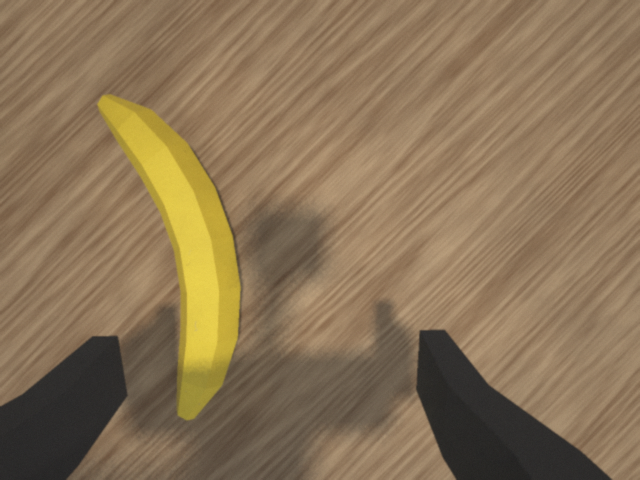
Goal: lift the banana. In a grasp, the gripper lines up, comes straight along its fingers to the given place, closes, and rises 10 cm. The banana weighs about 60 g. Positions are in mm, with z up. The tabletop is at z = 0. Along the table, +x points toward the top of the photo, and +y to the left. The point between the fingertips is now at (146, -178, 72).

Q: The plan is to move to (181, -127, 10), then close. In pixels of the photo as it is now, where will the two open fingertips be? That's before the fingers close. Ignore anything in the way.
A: (76, 250) and (276, 246)

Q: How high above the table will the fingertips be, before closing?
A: 10 mm

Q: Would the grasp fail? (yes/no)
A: no
